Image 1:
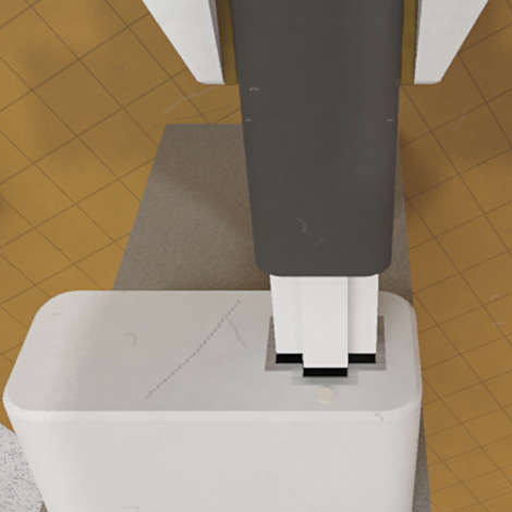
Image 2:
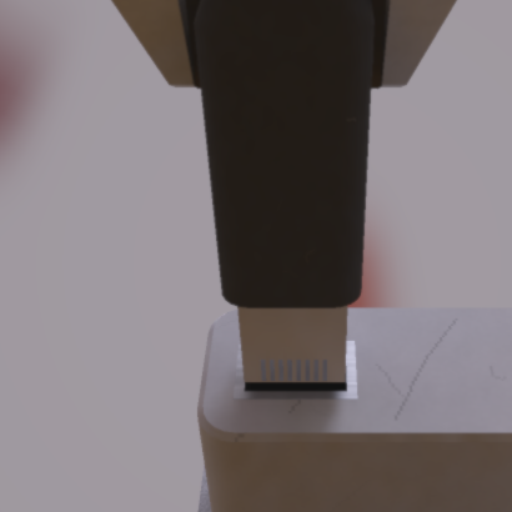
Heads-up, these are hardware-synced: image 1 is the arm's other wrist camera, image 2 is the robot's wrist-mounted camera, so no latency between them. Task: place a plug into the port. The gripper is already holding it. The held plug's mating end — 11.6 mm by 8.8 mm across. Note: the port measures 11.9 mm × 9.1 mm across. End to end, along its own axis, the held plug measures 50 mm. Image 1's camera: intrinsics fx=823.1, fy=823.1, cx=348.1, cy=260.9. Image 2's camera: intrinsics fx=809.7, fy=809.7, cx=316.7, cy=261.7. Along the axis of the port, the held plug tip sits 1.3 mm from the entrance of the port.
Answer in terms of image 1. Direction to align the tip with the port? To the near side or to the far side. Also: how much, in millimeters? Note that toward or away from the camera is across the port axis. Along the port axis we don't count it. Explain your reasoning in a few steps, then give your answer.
Image 1: tip at (326, 334), port at (326, 342)
Image 2: tip at (295, 362), port at (296, 369)
Let g be the gap along the axis, d the offset away from image 1's camera, and s the offset to the right in image 1
s ≈ 0.1 mm
In image 1 it looks 1.0 mm out along the axis: 0.7 g + 0.72 d = 1.0
In image 2 it looks 0.8 mm out along the axis: 0.67 g - 0.74 d = 0.8
Solving: g = 1.3 mm, d = 0.1 mm
So: 0.1 mm to the near side
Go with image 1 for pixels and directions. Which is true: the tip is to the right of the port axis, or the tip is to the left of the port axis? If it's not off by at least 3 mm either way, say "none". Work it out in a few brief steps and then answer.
Tip at (326, 334), port at (326, 342)
Gap along the axis ≈ 1.3 mm
Pushed straight in, it lands at (326, 342)
Its miss has a component of 0.7 px right
Scale that way ≈ 8.25 px/mm
Offset = 0.7 / 8.25 = 0.1 mm
So: none
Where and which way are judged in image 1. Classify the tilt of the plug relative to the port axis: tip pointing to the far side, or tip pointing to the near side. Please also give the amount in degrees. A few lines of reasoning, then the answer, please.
Tip at (326, 334)
30 mm back along its center line: (321, 115)
If it were straight, that would be at (321, 115)
The difference has a component of 0.1 px to the near side
At about 5.27 px/mm, that's 0.1 / 5.27 = 0.0 mm
Its back end leans asin(0.0 / 30) = 0° that way
So: 0°
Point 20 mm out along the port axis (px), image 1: (322, 210)
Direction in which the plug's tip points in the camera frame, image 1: [0.00, 0.76, 0.65]
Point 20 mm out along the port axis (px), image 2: (292, 237)
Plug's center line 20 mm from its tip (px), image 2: (291, 227)
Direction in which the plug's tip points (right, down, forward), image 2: [0.00, 0.76, 0.64]
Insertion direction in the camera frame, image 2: [0.00, 0.76, 0.65]
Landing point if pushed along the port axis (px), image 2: (295, 369)
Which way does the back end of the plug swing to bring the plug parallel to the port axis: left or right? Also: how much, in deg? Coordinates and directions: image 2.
0°
